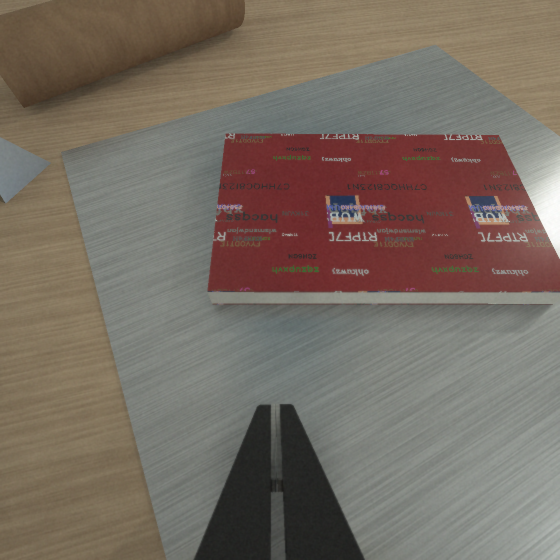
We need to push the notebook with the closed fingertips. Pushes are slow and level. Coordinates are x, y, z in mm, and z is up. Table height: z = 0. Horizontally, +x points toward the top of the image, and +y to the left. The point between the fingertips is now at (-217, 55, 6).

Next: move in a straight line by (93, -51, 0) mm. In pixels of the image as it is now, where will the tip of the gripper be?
(381, 204)

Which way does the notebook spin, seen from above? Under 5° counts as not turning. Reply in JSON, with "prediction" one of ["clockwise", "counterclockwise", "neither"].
{"prediction": "neither"}
